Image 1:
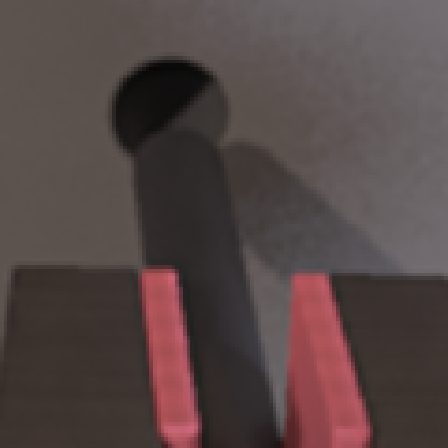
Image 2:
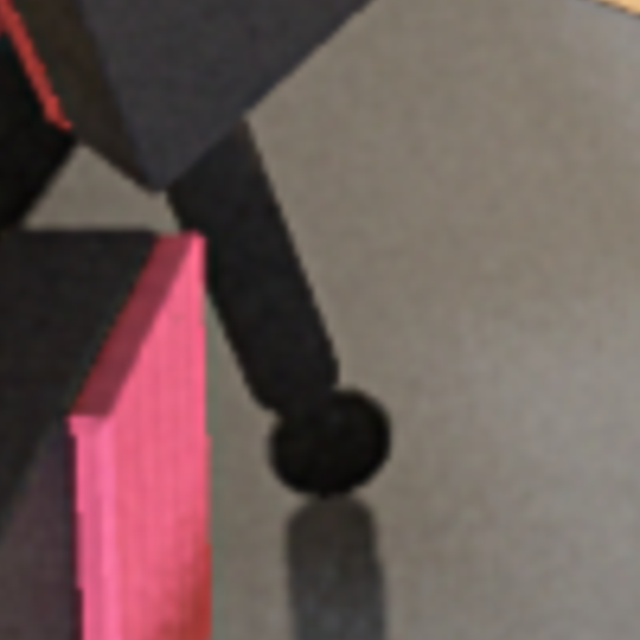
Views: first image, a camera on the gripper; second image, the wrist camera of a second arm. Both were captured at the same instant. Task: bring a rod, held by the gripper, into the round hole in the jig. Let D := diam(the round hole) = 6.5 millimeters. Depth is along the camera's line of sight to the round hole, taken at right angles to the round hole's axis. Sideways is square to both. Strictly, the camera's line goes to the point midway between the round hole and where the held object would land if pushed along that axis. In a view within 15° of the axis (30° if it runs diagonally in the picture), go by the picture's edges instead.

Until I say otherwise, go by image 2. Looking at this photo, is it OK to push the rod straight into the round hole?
Yes. It's lined up and straight, so push it straight in.
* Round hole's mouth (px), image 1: (170, 115)
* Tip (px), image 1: (177, 170)
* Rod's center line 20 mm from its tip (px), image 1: (201, 311)
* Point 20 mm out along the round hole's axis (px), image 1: (192, 242)
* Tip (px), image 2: (294, 377)
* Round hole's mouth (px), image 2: (329, 442)
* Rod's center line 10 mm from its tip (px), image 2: (253, 277)
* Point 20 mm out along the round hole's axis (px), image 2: (251, 246)
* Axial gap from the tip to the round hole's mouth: 8 mm
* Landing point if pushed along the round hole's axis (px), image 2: (323, 448)
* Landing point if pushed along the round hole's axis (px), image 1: (170, 124)
